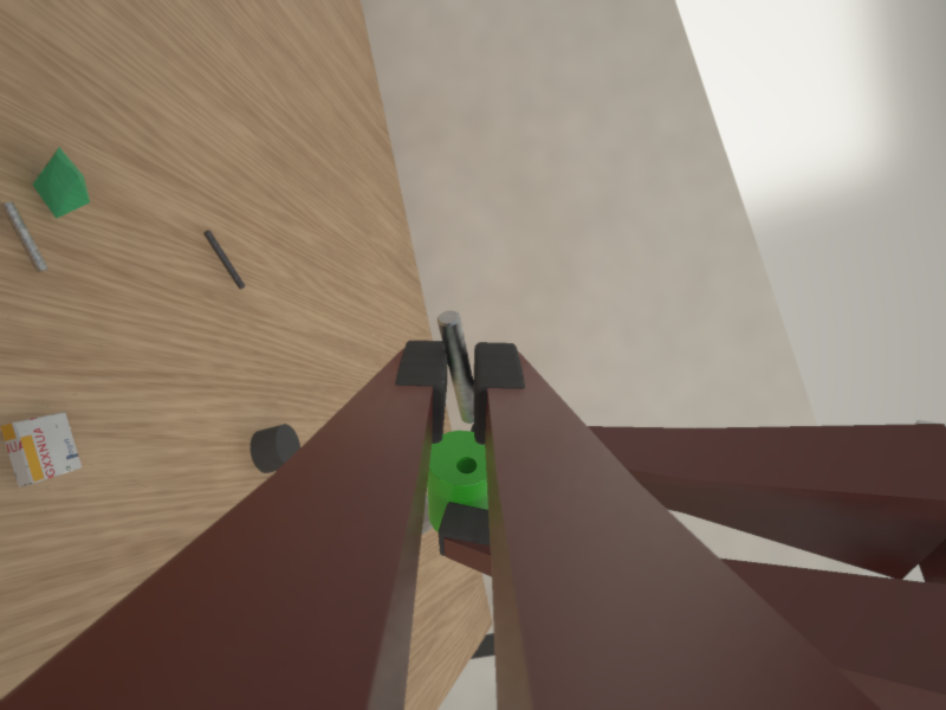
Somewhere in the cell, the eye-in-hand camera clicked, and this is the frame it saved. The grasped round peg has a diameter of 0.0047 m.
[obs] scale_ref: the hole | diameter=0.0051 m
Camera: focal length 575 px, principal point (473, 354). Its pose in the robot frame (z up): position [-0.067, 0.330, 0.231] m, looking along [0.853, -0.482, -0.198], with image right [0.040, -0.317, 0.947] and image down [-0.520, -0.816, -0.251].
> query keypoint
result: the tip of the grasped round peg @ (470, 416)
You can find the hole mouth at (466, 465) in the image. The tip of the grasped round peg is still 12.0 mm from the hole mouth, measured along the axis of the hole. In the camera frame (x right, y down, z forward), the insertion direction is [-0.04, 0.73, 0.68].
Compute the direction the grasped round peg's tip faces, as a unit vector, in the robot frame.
[0.23, -0.96, -0.18]

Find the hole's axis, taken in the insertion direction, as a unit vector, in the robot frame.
[0.20, -0.91, -0.35]

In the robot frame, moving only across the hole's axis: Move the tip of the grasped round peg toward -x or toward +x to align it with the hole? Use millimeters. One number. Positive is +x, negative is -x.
-5.1

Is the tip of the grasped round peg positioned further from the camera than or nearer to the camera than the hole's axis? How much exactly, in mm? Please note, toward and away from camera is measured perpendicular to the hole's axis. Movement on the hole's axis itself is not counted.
further, 5.2 mm

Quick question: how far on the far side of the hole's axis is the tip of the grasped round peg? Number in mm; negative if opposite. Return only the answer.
5.2

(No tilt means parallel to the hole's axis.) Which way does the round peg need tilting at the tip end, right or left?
Left

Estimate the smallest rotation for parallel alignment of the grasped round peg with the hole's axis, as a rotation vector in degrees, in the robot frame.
[10, 3, -1]
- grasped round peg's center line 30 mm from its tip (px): (449, 322)
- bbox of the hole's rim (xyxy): [456, 456, 476, 473]
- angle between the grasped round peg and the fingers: 65.1°
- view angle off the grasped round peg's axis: 40.0°
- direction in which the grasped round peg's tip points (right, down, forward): [0.14, 0.70, 0.70]
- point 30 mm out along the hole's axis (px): (470, 378)
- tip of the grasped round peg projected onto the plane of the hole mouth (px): (469, 448)
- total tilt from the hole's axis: 10.2°
